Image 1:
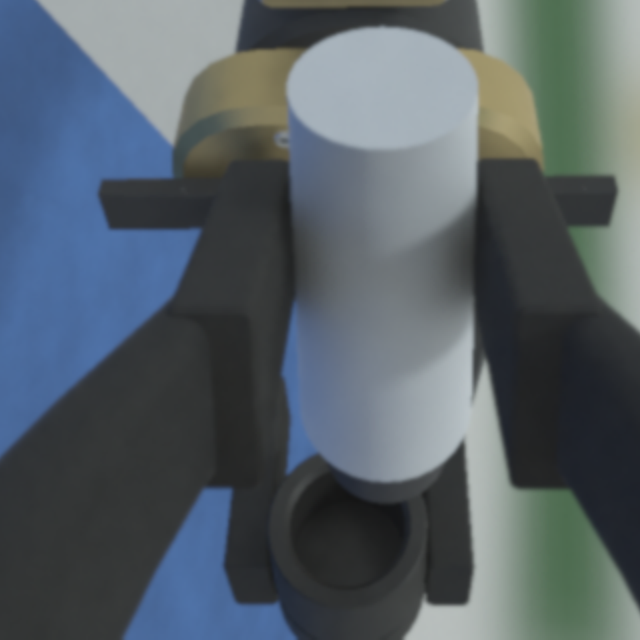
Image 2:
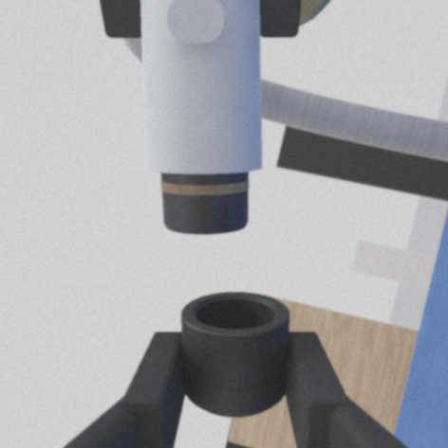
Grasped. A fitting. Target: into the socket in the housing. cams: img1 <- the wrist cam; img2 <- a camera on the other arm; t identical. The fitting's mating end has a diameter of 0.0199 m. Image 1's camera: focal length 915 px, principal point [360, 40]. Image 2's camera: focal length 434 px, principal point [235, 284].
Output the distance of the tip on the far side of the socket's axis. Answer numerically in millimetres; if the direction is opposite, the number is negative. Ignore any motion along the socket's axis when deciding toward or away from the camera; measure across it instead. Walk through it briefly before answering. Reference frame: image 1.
Image 1: tip at [385, 444], socket at [347, 521]
Image 2: tip at [206, 225], socket at [235, 310]
Let g be the gap along the axis, d the offset away from image 1's camera, and s the offset to the right in image 1
s ≈ 6.9 mm
In image 1 it looks 10.4 mm out along the axis: 0.43 g + 0.9 d - 0.04 s = 10.4
In image 2 it looks 20.0 mm out along the axis: 0.92 g - 0.4 d - 0.02 s = 20.0
Solving: g = 22.4 mm, d = 1.2 mm
So: 1.2
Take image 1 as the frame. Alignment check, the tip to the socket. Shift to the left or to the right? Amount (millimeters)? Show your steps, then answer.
Tip at [385, 444], socket at [347, 521]
Gap along the axis ≈ 22.4 mm
Pushed straight in, it lands at [386, 513]
Its miss has a component of 39.6 px to the right
Scale that way ≈ 5.73 px/mm
Offset = 39.6 / 5.73 = 6.9 mm
So: Left, 6.9 mm
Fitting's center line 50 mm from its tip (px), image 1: [383, 233]
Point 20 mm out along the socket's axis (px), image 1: [343, 460]
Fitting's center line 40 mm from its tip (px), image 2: [201, 33]
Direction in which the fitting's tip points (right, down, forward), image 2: [0.00, 0.94, 0.34]
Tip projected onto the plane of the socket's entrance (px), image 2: [208, 312]
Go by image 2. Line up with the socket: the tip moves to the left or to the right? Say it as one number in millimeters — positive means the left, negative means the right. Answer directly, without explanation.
-6.9
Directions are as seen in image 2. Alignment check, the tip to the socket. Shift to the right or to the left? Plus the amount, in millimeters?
Right, 6.9 mm
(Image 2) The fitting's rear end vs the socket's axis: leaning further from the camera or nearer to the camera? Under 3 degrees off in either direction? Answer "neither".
neither
